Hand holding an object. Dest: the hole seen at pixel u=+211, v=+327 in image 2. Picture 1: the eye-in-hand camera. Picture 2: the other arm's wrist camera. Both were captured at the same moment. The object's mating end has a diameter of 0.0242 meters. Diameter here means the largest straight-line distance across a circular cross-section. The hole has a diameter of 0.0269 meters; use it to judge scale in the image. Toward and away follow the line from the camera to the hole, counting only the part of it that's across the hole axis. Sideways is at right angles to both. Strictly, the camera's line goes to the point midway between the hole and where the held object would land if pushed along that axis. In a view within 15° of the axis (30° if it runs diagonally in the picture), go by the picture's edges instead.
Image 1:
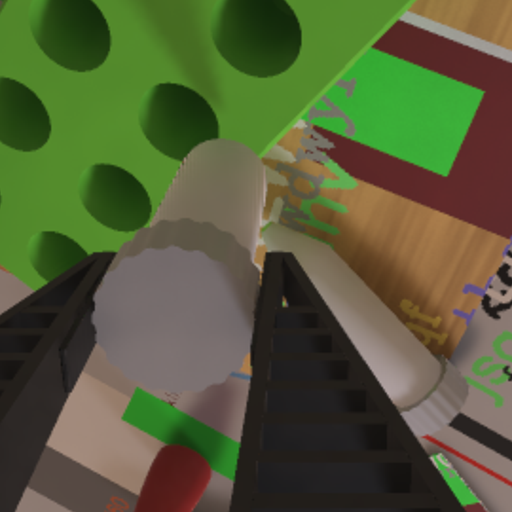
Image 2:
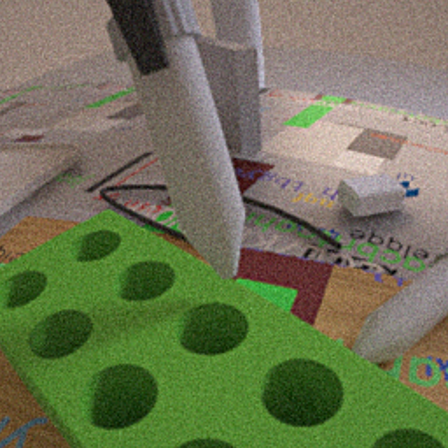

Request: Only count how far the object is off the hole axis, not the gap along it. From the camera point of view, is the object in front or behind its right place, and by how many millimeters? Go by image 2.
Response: Behind, 19 mm

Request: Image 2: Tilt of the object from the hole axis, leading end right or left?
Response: Right

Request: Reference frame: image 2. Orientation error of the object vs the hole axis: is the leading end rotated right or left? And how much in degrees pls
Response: Right, 10 degrees

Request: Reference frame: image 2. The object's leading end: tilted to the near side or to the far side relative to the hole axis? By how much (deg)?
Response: Near side, 18 degrees

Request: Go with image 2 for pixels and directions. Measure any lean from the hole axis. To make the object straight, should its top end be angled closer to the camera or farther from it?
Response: It should be angled closer to the camera.
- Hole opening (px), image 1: [178, 123]
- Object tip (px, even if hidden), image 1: [231, 158]
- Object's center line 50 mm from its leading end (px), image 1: [210, 219]
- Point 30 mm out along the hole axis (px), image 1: [133, 172]
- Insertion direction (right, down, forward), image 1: [0.28, -0.54, 0.80]
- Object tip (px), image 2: [228, 275]
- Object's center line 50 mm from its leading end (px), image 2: [190, 147]
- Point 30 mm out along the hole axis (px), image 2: [203, 259]
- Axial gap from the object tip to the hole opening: 8 mm
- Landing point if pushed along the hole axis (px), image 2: [229, 291]
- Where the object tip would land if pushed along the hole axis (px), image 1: [240, 145]
